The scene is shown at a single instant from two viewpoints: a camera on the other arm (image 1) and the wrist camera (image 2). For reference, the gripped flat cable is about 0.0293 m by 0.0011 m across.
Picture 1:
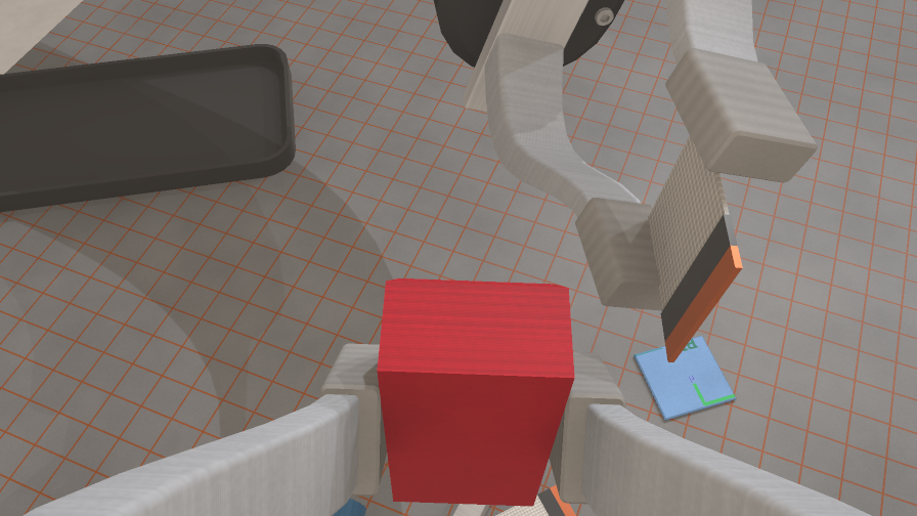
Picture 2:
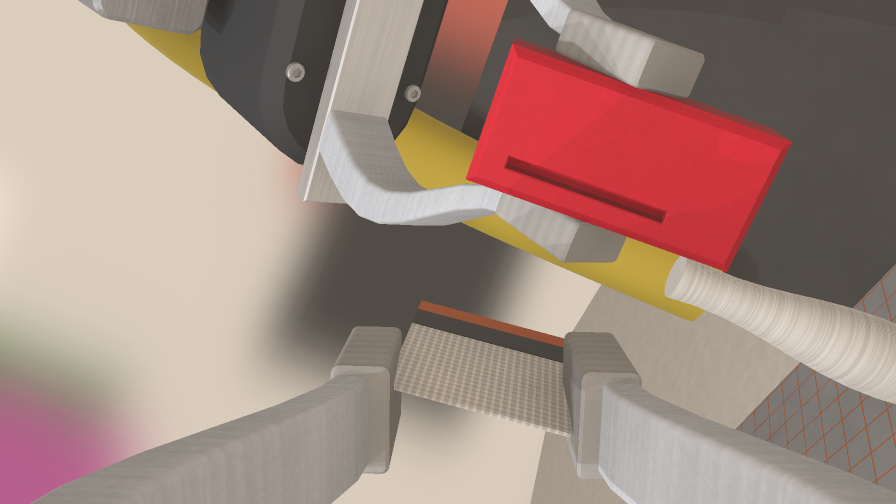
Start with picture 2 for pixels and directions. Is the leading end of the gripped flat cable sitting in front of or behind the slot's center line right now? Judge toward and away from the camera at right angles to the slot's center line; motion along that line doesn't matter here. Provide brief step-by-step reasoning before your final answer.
Picture 2: leading end at [494, 322], slot at [586, 190]
Picture 1: leading end at [701, 319], slot at [512, 349]
Let g be the gap along the axis, d the offset away from picture 2's camera, and s the offset to the right in picture 2
s ≈ -15.6 mm
In picture 2 it looks 22.5 mm out along the axis: 0.26 g + 0.94 d + 0.21 s = 22.5
In picture 1 it looks 4.6 mm out along the axis: 0.87 g - 0.18 d - 0.45 s = 4.6
Solving: g = 2.7 mm, d = 26.7 mm
Answer: Behind
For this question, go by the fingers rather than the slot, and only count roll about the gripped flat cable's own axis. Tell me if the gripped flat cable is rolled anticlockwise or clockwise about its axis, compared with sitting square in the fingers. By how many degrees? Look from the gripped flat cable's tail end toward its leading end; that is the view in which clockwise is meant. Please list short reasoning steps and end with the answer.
Across its leading end, its midline runs from [421, 303] to [567, 341]
Square in the fingers, that would run from [419, 317] to [570, 327]
So it's rolled about 12° clockwise
Answer: 12° clockwise
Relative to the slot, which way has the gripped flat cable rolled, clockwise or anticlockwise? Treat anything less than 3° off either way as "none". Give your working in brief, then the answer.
Across its leading end, its midline runs from [421, 303] to [567, 341]
Matched to the slot, that would run from [423, 297] to [565, 347]
So it's rolled about 5° anticlockwise
Answer: Anticlockwise
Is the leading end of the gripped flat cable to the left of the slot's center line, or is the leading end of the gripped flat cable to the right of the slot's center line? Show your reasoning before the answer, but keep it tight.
Leading end at [494, 322], slot at [586, 190]
Gap along the axis ≈ 2.8 mm
Pushed straight in, it lands at [495, 316]
Its miss has a component of 82.7 px to the left
Scale that way ≈ 5.31 px/mm
Offset = 82.7 / 5.31 = 15.6 mm
Answer: Left
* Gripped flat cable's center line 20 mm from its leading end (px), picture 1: [684, 222]
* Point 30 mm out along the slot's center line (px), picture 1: [510, 209]
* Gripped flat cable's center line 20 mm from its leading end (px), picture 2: [485, 371]
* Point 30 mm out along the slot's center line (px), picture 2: [593, 242]
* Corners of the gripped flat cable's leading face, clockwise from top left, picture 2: [422, 300], [568, 339], [566, 344], [421, 305]
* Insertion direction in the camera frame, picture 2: [0.13, -0.33, 0.93]
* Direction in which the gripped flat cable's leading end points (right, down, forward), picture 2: [0.13, -0.33, 0.93]
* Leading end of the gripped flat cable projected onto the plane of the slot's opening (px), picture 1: [704, 334]
